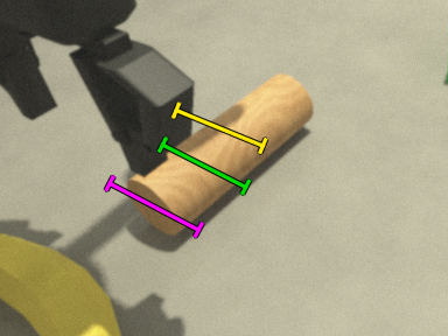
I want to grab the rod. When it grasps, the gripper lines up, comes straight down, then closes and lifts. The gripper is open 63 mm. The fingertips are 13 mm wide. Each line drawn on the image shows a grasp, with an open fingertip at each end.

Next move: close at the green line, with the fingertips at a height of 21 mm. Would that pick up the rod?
Yes.
